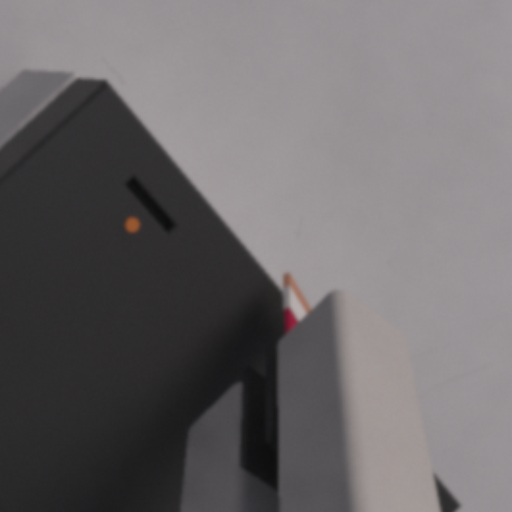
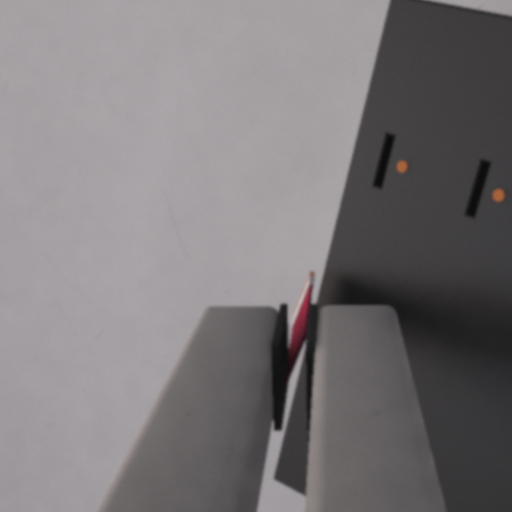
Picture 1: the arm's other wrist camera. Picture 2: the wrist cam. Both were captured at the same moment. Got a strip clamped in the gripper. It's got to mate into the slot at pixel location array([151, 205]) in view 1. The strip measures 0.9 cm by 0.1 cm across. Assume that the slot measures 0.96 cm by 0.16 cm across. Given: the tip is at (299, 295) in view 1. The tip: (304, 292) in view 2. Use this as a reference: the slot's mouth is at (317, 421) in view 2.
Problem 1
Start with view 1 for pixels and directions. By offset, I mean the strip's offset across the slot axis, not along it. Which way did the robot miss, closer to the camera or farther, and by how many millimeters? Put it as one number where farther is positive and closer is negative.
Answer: +26.4 mm
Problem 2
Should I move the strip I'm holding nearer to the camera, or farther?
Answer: I should move it nearer.
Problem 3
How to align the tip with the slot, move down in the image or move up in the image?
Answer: Up
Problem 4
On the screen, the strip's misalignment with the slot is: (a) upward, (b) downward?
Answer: (b) downward
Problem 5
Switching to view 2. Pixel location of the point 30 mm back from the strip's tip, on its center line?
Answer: (297, 344)
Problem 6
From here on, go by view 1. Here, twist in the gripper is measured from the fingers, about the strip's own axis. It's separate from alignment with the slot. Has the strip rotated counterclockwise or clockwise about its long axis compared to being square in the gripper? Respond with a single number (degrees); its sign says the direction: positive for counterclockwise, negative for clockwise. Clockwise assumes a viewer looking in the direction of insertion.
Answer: -22
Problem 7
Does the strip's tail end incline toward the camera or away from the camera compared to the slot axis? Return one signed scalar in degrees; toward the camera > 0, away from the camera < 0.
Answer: 14
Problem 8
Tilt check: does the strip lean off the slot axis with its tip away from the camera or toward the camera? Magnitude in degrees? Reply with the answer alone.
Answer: Away, 14 degrees
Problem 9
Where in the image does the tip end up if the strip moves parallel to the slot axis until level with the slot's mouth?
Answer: (289, 290)
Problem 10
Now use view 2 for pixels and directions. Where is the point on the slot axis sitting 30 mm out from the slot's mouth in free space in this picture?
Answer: (227, 466)
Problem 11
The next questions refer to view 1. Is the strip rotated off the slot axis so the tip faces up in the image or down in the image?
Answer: Up
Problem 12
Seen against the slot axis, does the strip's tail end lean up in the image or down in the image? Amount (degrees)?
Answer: Down, 27 degrees
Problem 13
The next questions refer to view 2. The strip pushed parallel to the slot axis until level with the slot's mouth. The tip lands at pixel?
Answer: (314, 290)
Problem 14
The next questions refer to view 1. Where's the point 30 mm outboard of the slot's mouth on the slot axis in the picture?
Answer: (229, 237)
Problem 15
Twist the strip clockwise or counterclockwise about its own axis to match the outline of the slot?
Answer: Counterclockwise
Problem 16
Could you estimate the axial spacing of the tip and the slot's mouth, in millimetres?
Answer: 3.7 mm
